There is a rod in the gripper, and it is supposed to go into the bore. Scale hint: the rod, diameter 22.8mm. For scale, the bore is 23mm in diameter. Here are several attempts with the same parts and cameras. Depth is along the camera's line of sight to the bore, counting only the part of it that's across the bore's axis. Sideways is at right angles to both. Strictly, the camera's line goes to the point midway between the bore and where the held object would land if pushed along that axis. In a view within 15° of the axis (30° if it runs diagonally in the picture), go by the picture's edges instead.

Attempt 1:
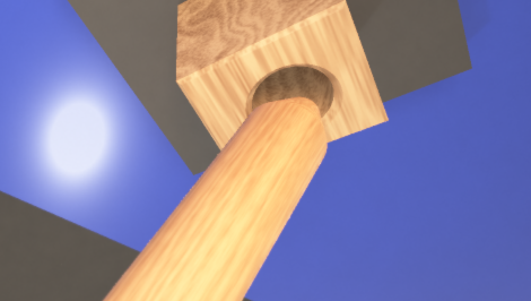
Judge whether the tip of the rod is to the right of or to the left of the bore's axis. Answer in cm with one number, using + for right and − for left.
0.17

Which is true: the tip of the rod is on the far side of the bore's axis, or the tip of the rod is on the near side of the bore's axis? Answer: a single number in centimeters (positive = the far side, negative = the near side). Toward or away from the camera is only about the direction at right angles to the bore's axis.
0.13

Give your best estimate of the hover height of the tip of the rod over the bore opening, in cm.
0.31 cm

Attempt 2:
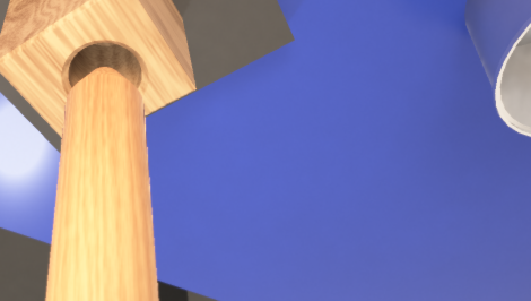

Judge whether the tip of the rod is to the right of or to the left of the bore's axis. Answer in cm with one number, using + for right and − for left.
0.00

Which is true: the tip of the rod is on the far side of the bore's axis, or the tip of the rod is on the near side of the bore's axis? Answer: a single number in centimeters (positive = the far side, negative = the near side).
0.00

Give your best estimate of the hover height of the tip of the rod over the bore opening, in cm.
0.09 cm

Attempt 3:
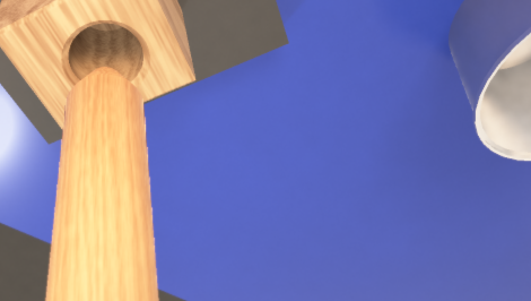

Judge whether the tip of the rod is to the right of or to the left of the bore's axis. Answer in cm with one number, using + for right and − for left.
-0.02

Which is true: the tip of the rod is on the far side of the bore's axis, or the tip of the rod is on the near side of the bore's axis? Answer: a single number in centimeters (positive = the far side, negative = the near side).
0.55

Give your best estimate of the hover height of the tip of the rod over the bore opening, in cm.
0.22 cm
